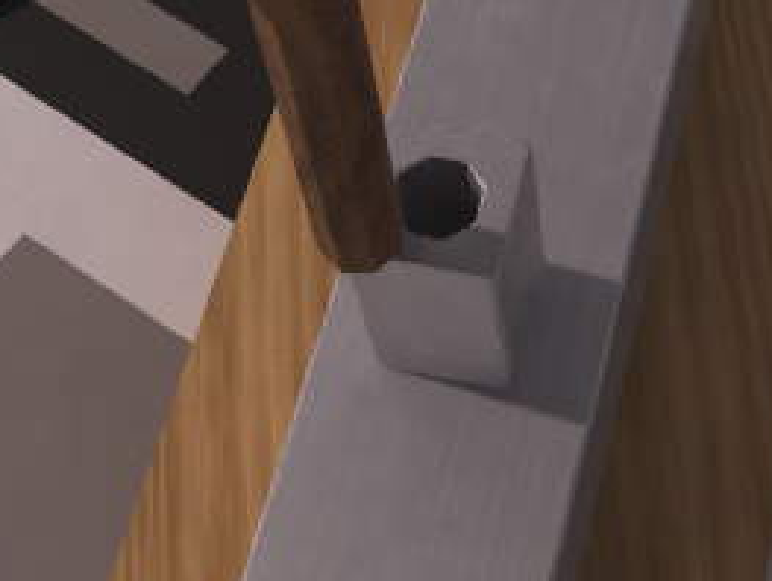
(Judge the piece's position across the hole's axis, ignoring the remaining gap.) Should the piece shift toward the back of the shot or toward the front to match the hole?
Toward the back
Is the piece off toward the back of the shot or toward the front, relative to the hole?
Toward the front
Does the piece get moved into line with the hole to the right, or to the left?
right
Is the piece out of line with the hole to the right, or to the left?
left
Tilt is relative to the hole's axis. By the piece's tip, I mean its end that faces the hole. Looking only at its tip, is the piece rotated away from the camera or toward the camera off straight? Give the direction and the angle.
Toward the camera, 2°
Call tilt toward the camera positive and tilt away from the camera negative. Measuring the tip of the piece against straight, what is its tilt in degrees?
+2°
